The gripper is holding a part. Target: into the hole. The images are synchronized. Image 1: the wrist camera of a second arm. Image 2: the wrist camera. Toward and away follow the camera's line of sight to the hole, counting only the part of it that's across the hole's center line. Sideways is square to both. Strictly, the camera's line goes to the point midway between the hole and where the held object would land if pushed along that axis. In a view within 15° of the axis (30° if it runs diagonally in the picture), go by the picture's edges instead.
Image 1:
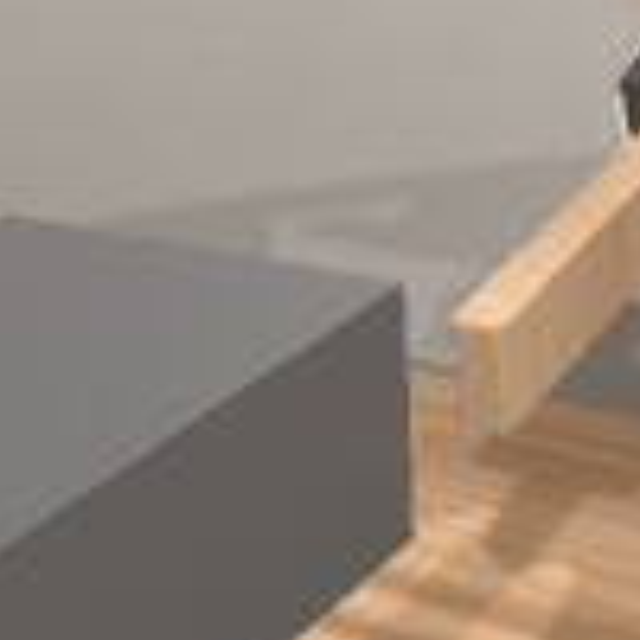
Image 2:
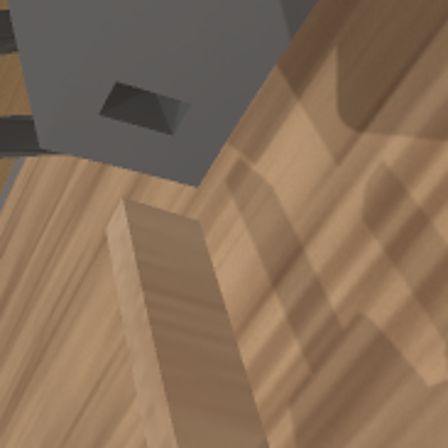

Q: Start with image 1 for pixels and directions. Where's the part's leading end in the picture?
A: (478, 379)
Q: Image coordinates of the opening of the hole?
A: (314, 382)
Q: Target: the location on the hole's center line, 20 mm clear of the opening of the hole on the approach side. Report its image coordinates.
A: (430, 301)
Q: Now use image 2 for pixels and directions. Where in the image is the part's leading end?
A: (152, 222)
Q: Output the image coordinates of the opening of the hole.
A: (145, 109)
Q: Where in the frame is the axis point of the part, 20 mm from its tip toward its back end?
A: (176, 320)
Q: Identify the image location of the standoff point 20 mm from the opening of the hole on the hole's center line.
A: (180, 197)
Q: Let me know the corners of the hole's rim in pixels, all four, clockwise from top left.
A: (115, 81), (191, 104), (173, 135), (98, 115)
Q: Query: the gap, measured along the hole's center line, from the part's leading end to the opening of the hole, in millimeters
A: 12.1
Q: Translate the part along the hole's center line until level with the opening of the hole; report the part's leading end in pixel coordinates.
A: (133, 170)
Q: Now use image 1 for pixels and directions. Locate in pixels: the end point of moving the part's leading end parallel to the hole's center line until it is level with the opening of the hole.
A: (408, 433)
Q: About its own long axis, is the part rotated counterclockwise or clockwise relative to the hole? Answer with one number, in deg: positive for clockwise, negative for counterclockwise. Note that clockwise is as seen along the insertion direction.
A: 0
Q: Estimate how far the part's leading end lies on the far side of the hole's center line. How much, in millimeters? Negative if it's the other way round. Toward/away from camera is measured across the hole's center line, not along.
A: -5.2
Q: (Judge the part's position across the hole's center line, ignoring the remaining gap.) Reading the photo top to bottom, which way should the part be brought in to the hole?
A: Toward the top
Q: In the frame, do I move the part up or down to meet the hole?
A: up
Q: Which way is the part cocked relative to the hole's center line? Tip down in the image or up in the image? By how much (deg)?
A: 6° down
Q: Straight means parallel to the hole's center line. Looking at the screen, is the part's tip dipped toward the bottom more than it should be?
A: Yes
